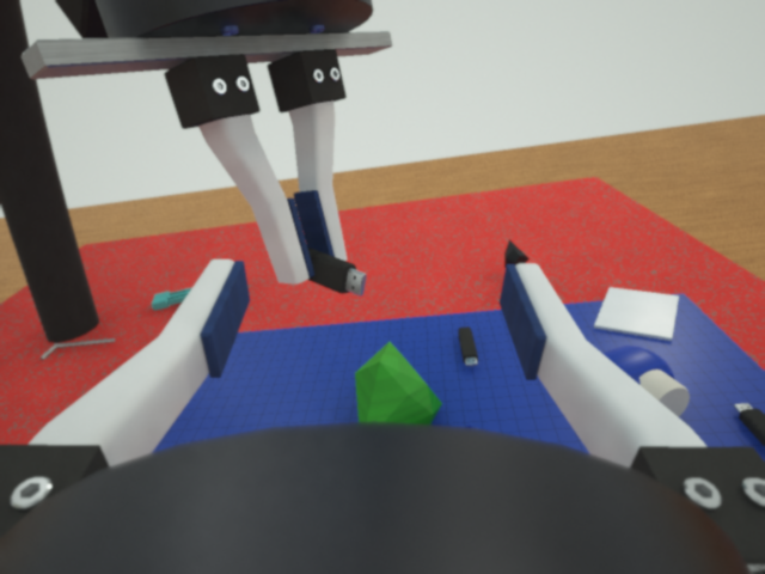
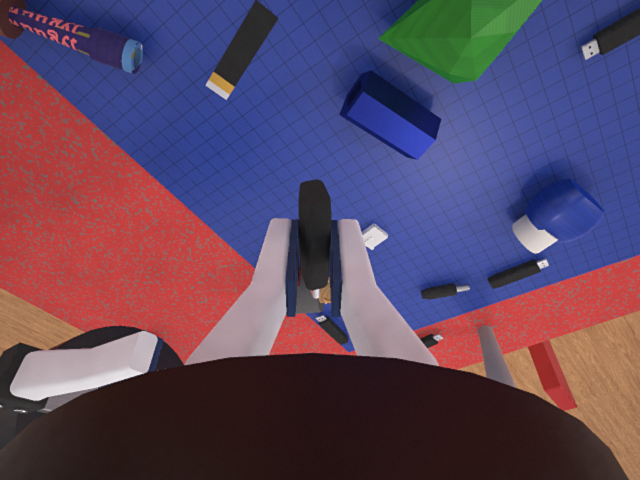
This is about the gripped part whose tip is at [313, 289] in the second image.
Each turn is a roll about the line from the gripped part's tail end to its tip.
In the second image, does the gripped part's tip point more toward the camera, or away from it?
Away
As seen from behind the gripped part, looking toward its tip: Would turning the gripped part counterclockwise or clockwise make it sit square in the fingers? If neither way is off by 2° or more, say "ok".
Clockwise
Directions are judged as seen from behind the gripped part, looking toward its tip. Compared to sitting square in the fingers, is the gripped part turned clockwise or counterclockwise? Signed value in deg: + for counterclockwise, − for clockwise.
17
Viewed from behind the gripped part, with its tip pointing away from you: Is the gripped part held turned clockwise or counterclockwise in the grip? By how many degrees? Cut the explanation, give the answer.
17° counterclockwise
